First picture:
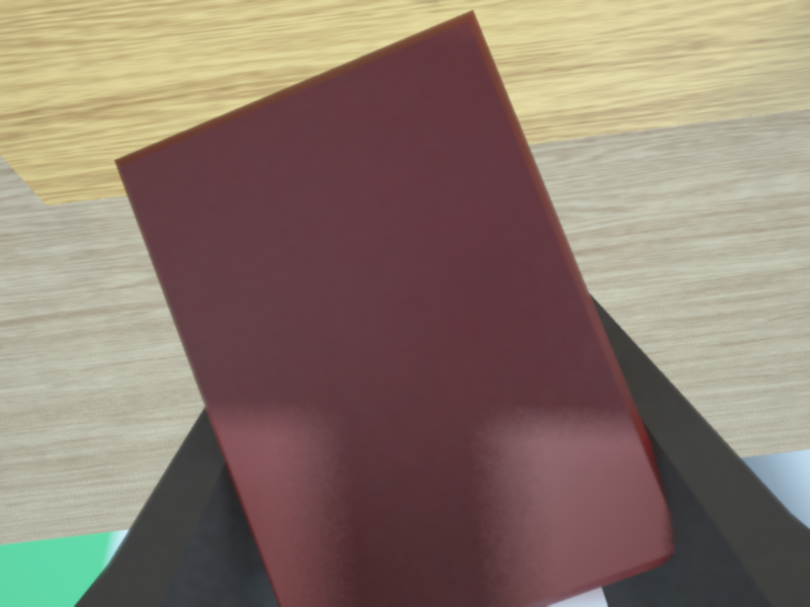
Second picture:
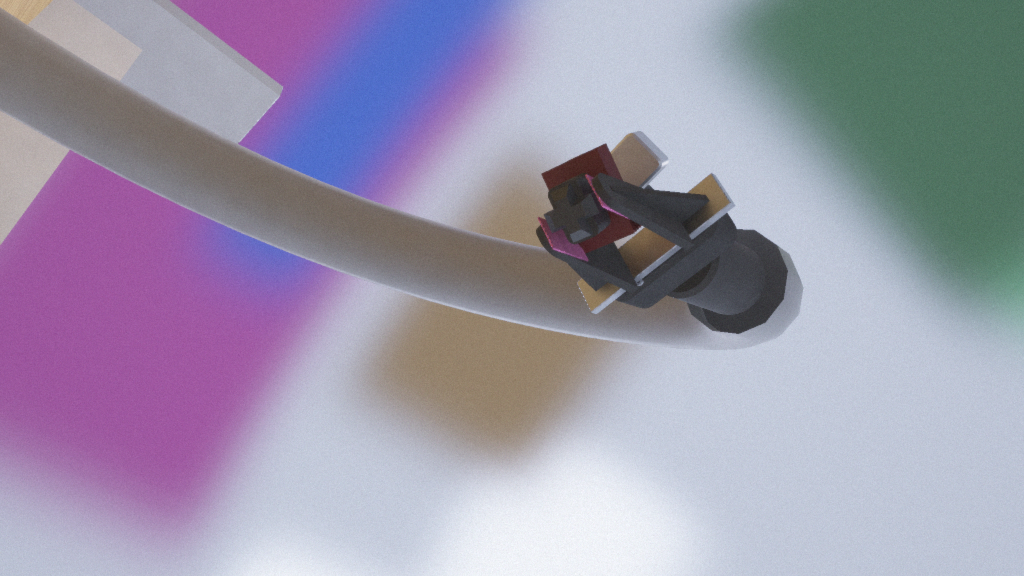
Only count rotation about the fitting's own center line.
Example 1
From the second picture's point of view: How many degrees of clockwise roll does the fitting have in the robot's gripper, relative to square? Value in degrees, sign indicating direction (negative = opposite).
+16

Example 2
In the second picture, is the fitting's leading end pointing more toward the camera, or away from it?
toward
